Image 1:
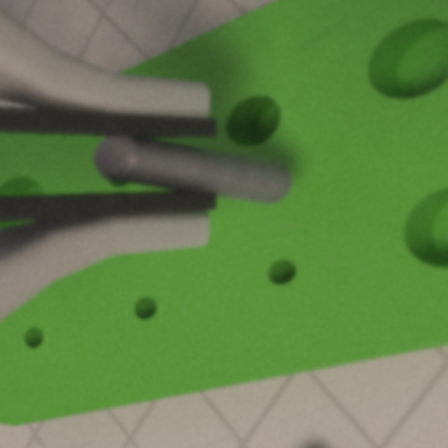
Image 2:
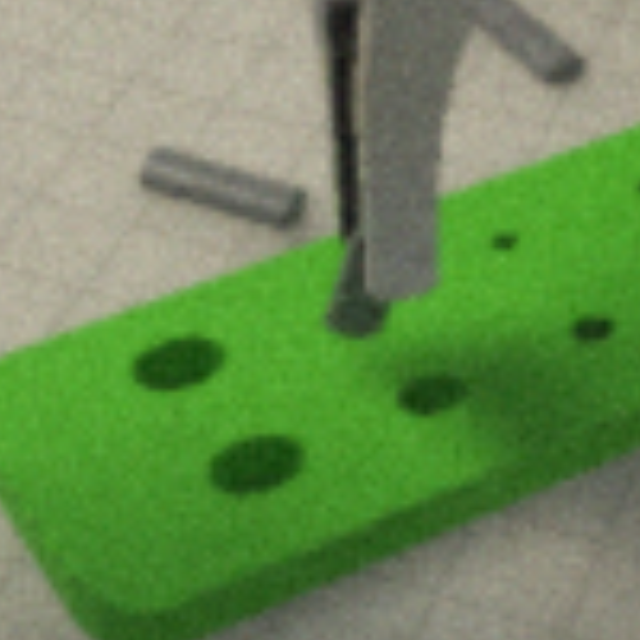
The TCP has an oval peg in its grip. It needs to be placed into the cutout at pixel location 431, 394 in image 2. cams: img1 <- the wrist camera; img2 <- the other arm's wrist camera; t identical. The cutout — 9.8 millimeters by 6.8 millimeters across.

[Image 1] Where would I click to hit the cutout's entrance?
(252, 121)

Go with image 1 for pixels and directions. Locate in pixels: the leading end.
(272, 183)

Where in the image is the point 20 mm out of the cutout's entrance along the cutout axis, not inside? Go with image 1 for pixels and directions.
(153, 110)

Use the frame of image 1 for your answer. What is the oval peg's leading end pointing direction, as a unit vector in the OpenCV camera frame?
[0.78, 0.14, 0.62]

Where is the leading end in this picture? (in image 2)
(352, 326)

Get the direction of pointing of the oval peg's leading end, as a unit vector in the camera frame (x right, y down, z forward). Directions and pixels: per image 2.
[-0.21, 0.69, 0.69]

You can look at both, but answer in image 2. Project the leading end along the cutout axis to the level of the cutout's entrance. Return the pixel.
(351, 360)

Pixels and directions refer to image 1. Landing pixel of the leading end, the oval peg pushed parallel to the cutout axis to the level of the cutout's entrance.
(300, 184)

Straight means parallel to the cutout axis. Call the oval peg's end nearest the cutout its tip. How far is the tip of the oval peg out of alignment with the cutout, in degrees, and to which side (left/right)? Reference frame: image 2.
12 degrees, left

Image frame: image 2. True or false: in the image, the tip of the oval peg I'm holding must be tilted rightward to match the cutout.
True

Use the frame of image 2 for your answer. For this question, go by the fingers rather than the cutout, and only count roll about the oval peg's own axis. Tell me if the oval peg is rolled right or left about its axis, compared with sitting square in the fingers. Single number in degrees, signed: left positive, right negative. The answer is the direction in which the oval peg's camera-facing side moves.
-1

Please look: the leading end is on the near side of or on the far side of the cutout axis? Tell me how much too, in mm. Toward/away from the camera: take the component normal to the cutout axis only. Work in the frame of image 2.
Far side, 5 mm

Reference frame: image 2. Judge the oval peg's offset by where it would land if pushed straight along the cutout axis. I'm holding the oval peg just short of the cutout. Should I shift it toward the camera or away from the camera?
I should shift it toward the camera.

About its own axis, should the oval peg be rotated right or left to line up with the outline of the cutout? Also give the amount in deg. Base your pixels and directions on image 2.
Right, 15 degrees

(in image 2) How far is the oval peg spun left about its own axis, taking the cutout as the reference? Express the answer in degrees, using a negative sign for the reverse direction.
15

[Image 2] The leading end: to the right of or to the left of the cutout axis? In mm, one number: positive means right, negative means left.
-11

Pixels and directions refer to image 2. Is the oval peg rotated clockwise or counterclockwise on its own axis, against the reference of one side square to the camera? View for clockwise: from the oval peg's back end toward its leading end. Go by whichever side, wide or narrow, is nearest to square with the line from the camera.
Counterclockwise
